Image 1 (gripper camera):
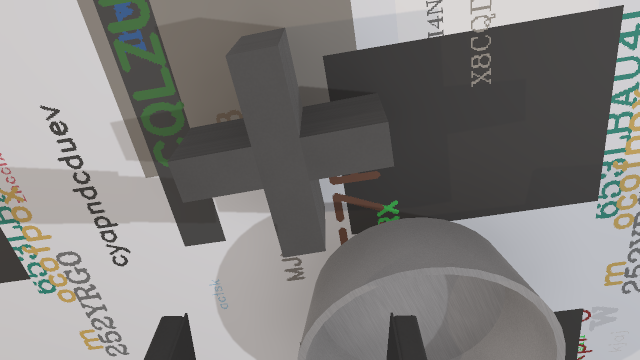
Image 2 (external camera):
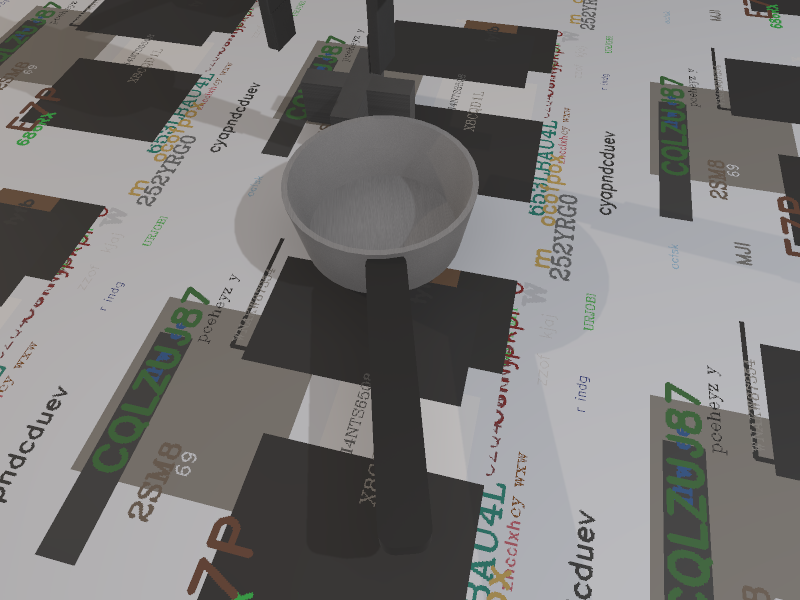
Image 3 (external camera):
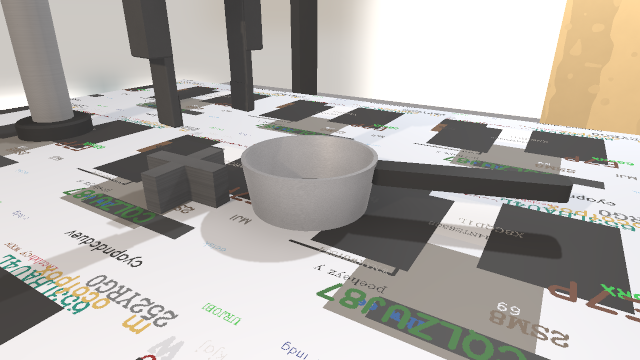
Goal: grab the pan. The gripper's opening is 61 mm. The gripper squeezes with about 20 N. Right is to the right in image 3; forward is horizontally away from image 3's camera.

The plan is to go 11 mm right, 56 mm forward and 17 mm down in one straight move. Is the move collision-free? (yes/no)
yes
